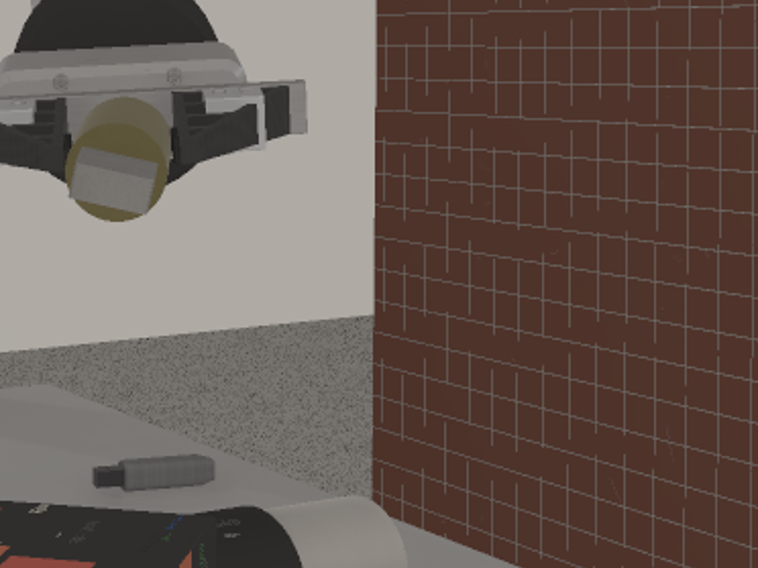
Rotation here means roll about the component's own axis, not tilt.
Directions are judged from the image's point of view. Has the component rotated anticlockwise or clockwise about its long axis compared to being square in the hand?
clockwise
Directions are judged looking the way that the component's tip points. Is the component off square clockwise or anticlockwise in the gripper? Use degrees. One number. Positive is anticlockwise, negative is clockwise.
15
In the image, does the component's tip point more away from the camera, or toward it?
toward
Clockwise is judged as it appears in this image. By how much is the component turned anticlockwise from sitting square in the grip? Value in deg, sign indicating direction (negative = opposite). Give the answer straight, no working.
-15
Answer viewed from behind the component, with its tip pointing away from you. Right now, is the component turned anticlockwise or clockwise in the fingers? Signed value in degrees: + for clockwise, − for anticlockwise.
-15
